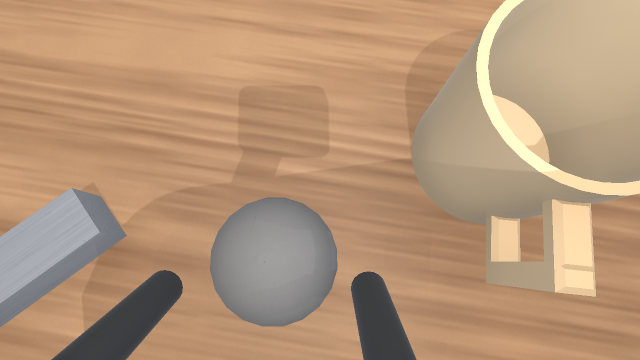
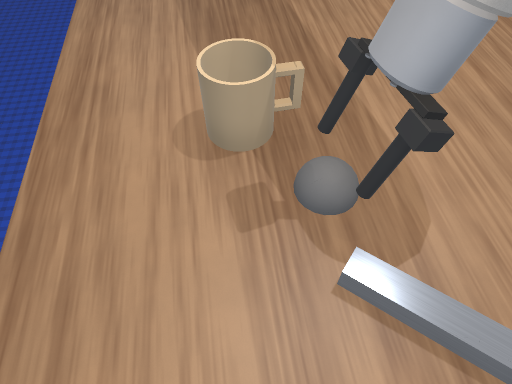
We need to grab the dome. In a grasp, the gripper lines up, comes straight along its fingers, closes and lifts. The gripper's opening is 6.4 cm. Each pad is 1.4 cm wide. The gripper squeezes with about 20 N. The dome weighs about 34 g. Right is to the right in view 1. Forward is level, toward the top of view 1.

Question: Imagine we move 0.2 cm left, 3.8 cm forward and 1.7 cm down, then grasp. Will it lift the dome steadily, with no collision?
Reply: No

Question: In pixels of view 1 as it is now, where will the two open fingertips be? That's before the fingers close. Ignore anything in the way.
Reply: [200, 197] and [342, 198]

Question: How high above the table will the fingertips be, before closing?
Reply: 1.8 cm
